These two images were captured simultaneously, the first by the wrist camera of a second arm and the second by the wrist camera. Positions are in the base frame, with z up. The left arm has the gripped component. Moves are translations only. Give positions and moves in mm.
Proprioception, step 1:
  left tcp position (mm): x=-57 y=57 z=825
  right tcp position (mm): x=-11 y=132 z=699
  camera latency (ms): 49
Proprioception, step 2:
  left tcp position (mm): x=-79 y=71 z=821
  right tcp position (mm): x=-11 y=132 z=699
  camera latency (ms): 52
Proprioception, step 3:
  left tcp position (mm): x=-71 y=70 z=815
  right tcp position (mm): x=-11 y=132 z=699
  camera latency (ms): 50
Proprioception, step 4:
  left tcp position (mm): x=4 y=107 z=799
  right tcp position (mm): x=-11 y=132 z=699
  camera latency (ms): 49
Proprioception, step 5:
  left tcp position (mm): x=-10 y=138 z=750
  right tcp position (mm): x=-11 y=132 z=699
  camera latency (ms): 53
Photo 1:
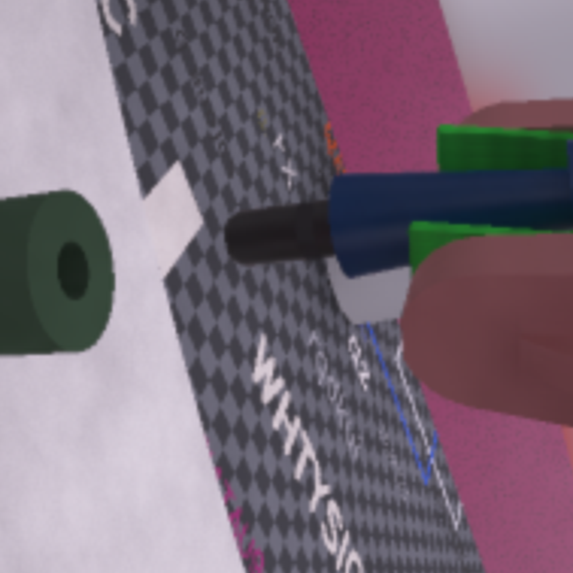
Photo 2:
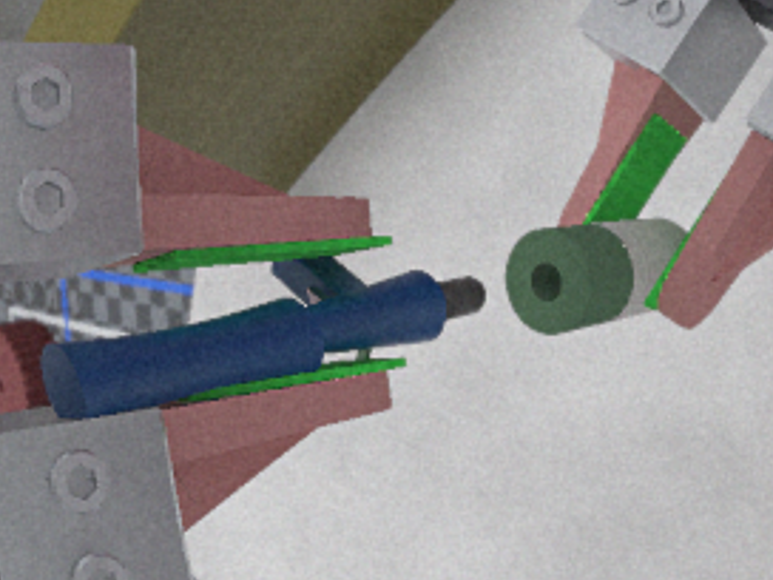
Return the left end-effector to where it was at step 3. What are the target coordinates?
x=-71 y=70 z=815
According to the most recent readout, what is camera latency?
53 ms
